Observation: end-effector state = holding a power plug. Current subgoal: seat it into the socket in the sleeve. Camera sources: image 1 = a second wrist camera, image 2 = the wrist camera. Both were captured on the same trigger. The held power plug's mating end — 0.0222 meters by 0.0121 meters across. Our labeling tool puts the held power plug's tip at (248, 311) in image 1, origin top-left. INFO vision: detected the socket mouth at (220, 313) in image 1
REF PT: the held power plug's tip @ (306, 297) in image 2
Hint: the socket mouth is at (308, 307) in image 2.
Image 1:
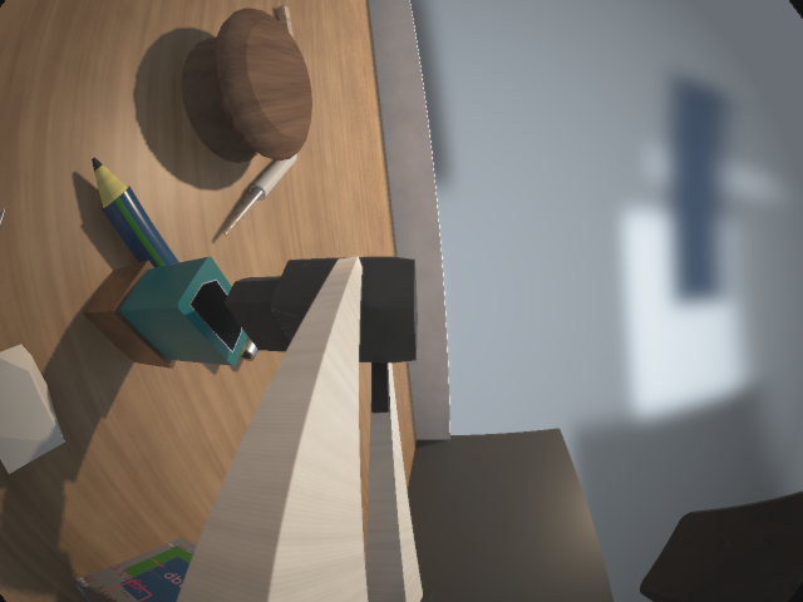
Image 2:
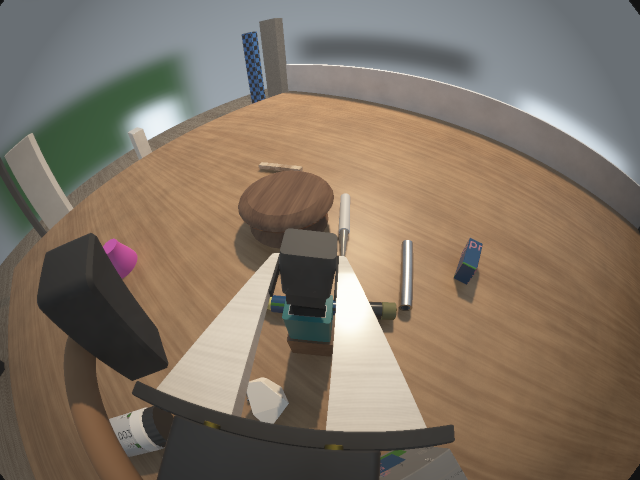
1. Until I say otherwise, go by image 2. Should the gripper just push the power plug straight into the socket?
Not yet. Tilt the power plug's back end 6° to the left, pivoting on its tip. Then guide it straight in.
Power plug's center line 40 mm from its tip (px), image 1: (385, 312)
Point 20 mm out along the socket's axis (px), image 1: (272, 311)
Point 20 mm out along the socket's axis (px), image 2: (305, 290)
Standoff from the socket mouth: 11.4 mm
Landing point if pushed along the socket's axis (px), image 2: (308, 306)
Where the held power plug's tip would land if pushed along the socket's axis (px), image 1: (221, 312)

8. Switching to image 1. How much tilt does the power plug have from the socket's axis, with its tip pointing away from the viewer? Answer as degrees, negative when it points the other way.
-5

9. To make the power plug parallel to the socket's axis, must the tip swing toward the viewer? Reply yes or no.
No
